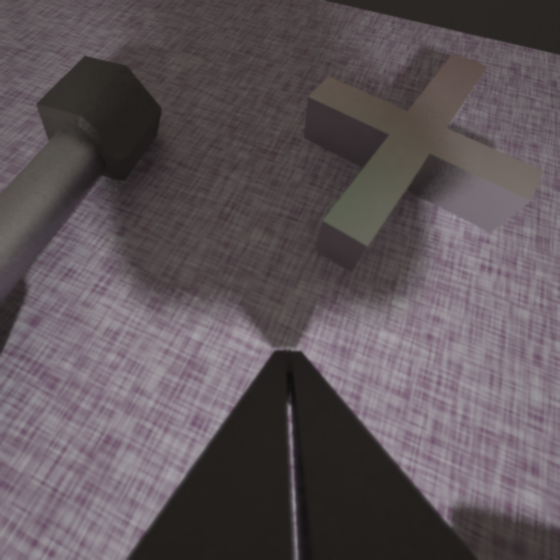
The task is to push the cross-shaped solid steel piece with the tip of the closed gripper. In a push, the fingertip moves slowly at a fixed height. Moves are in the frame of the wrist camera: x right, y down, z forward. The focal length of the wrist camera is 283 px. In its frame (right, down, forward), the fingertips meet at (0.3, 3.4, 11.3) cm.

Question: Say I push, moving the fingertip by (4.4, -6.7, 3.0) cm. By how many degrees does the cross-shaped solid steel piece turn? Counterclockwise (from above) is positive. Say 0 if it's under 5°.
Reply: 0
